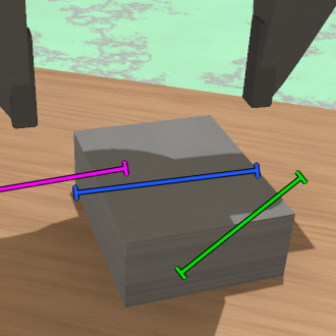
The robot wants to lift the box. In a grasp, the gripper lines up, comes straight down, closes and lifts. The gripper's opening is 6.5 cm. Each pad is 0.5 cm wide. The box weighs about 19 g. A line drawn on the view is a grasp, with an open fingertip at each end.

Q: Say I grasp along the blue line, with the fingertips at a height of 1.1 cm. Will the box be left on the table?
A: No.
